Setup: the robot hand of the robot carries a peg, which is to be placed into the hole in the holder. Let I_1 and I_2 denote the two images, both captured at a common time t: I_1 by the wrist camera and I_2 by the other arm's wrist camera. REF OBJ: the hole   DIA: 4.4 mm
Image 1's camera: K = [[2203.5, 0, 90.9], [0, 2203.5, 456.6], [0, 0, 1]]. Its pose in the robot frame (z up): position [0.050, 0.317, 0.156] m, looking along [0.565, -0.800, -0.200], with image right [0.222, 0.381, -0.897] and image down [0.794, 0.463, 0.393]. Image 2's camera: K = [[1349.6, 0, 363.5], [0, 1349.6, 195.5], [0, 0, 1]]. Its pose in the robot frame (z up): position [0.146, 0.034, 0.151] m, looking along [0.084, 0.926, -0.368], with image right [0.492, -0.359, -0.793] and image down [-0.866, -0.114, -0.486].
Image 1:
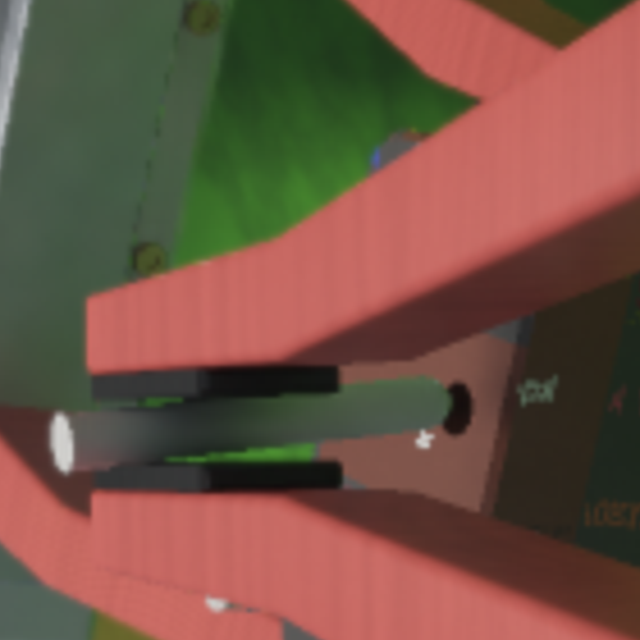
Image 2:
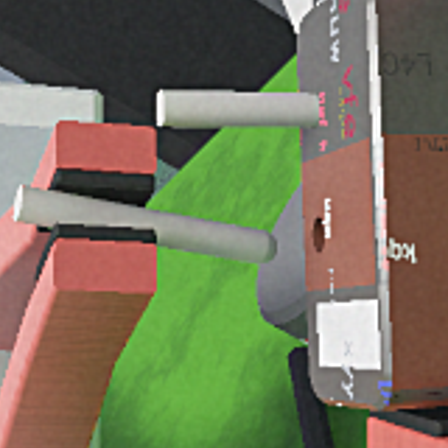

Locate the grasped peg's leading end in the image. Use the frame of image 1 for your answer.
(446, 400)

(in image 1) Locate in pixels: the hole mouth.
(456, 409)

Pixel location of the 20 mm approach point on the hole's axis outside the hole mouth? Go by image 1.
(240, 392)

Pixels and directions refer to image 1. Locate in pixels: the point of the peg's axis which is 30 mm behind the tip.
(82, 441)

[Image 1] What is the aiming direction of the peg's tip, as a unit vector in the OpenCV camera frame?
[0.93, -0.11, 0.34]

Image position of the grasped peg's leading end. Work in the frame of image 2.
(276, 249)

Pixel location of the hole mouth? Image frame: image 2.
(318, 234)

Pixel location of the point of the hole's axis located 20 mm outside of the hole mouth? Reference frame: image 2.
(154, 238)

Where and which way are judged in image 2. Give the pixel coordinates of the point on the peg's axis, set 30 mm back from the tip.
(31, 205)

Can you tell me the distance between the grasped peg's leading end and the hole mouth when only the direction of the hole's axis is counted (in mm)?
4 mm

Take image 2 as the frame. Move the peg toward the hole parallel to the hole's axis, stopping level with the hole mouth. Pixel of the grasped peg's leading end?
(308, 249)

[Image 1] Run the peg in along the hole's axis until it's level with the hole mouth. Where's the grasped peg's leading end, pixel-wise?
(489, 403)

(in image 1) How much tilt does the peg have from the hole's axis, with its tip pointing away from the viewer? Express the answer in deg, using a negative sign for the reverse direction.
-6

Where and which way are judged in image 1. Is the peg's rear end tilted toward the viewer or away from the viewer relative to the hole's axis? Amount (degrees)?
Away, 6 degrees

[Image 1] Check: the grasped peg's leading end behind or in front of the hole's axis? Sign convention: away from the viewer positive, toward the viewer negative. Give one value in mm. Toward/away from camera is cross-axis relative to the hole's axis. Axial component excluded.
-4

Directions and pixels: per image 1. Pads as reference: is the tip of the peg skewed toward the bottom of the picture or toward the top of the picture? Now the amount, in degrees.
Up, 5 degrees

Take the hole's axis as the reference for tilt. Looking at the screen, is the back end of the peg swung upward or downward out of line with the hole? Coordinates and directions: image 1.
downward

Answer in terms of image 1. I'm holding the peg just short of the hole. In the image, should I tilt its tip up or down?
Down

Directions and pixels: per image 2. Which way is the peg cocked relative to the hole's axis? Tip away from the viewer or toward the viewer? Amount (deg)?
Away, 4 degrees

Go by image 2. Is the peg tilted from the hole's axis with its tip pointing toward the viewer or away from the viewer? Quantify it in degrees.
Away, 4 degrees

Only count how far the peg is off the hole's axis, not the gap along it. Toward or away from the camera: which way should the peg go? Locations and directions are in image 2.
Toward the camera
